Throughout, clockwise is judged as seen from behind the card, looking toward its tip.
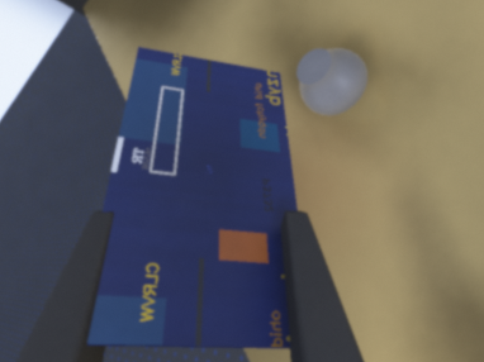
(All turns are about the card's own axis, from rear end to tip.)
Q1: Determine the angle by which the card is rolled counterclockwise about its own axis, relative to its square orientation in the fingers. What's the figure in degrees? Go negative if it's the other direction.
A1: -16
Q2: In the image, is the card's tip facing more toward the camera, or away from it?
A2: away
